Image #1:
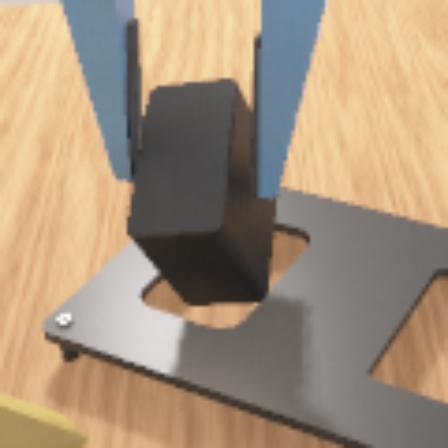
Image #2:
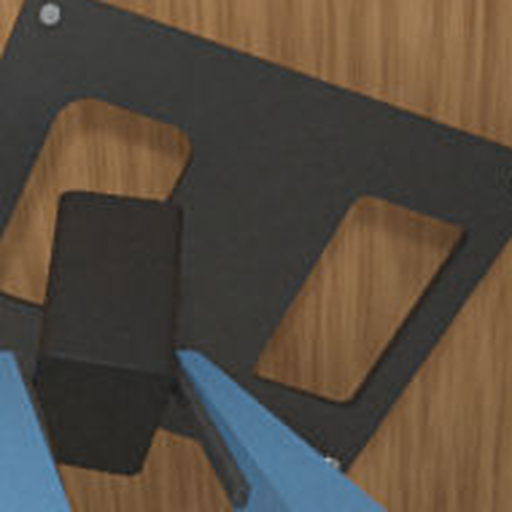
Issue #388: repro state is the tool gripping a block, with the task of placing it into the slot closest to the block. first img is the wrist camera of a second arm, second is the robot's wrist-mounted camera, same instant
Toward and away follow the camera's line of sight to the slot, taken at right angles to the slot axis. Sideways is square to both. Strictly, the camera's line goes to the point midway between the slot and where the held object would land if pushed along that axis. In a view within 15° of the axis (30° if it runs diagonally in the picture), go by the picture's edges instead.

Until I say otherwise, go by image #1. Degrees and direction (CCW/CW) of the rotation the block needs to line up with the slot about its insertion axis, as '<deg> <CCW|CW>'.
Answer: 19 CW
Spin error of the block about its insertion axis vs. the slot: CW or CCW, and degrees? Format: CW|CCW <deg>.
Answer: CCW 19
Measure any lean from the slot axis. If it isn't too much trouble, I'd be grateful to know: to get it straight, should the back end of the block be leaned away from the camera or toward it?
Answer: Away
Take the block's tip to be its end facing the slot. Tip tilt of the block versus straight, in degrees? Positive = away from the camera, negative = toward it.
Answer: +25°
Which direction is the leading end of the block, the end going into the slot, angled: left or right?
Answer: right
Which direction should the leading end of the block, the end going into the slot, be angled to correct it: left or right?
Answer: left
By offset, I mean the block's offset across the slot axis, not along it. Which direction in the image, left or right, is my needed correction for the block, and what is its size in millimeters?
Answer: Left, 2 mm
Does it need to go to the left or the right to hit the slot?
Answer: left
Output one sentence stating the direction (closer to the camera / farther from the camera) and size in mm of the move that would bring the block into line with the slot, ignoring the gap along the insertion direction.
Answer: Move it 4 mm farther from the camera.
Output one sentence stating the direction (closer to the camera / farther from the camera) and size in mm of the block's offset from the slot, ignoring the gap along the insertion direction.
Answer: The block is 4 mm closer to the camera.
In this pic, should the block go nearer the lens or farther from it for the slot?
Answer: Farther
